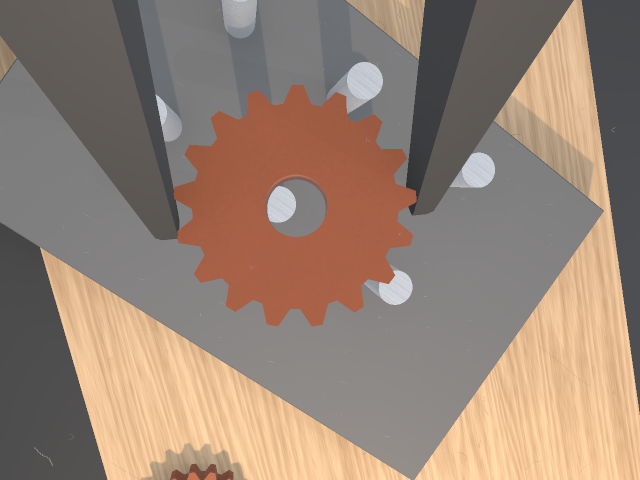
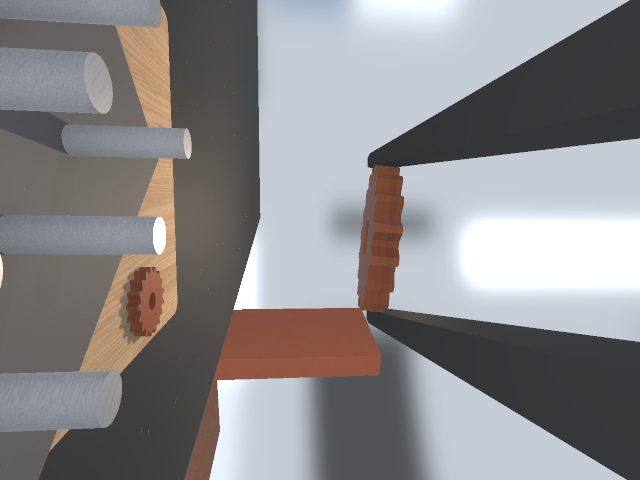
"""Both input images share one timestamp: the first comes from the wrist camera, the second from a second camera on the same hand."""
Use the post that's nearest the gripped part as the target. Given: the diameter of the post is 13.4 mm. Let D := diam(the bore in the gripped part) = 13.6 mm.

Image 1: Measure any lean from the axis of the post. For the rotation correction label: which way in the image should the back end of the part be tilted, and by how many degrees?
Right, 6°

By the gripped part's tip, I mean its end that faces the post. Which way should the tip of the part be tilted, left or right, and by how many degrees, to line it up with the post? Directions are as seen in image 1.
Left, 6 degrees

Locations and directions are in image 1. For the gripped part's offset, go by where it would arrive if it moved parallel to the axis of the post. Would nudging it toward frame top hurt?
Yes

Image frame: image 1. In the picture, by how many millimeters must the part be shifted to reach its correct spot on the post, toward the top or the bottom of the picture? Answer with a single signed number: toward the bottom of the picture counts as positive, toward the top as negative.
+2 mm

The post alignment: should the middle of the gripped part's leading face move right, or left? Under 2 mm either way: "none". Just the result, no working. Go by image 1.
none

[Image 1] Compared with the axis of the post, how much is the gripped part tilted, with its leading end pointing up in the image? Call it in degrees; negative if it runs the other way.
-7

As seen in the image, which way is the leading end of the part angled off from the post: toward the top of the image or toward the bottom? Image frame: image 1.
bottom
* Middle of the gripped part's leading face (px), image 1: x=296, y=208
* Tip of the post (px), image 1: x=277, y=204
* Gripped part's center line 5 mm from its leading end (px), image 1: x=296, y=207
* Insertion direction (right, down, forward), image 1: [-0.15, -0.11, 0.98]
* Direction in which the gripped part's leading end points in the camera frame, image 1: [-0.05, 0.02, 1.00]
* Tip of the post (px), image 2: x=159, y=235
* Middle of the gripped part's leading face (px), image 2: x=365, y=237
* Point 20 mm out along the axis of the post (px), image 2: x=217, y=236
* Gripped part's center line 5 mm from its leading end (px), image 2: x=379, y=238
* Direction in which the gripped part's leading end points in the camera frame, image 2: [-0.99, -0.10, 0.04]
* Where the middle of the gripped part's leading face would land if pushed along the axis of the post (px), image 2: x=157, y=236
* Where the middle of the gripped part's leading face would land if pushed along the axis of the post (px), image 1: x=276, y=198

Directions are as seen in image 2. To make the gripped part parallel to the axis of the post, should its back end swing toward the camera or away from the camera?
Away

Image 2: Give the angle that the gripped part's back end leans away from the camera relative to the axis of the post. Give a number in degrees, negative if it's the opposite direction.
-8
